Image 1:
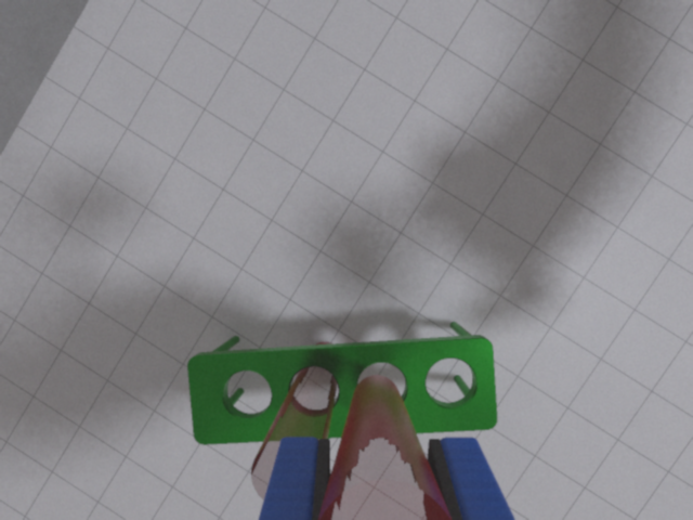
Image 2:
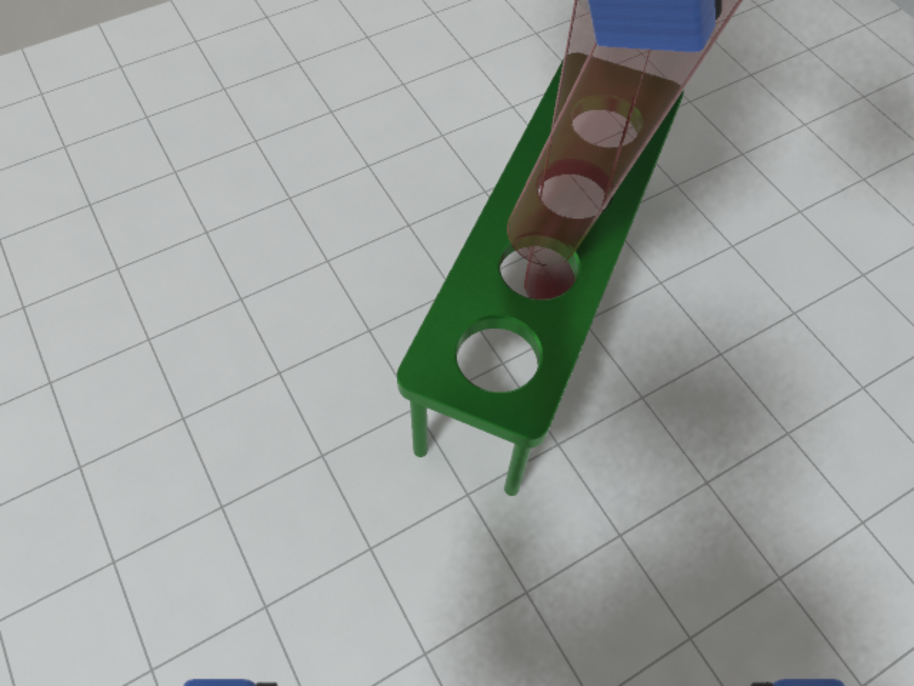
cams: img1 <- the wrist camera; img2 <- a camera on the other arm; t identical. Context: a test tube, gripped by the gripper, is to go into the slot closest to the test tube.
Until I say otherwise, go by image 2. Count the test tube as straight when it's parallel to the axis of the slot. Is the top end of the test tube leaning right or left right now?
Right

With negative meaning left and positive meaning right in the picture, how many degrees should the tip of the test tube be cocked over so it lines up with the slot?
11.5°

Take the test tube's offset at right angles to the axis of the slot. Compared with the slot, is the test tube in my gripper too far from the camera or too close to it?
It's too far from the camera.

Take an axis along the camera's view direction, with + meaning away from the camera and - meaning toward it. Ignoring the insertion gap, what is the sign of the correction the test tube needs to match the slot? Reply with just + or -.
-

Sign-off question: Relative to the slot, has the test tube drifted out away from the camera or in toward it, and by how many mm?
Out away from the camera, 3.1 mm

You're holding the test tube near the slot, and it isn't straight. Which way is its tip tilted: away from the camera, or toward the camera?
away

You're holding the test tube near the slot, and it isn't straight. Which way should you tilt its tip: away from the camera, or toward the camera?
toward

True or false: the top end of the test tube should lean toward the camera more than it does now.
False

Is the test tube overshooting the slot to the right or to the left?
left
